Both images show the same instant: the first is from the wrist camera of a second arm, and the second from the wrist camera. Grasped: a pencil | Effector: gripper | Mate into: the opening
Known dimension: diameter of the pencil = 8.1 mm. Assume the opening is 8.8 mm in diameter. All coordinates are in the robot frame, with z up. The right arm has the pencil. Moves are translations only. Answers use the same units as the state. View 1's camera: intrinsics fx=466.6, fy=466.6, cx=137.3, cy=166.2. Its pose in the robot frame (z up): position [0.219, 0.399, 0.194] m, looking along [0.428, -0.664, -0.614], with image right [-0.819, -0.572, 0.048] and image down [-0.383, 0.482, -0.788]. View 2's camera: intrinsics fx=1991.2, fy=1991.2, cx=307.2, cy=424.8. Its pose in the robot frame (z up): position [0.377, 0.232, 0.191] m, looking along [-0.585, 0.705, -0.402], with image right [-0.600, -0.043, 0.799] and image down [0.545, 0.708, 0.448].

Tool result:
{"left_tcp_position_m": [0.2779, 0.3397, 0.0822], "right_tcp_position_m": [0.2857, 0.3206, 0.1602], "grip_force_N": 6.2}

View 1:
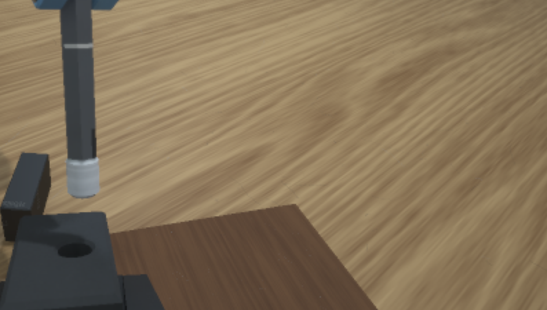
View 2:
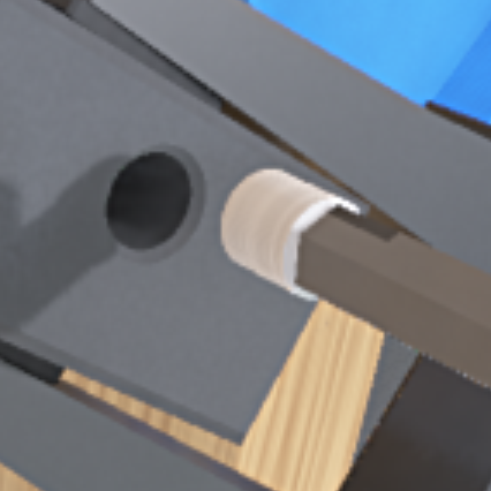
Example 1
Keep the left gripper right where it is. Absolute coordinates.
[0.2779, 0.3397, 0.0822]
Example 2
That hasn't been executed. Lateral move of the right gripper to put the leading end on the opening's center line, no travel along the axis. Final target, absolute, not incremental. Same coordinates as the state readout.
[0.2868, 0.3237, 0.1608]
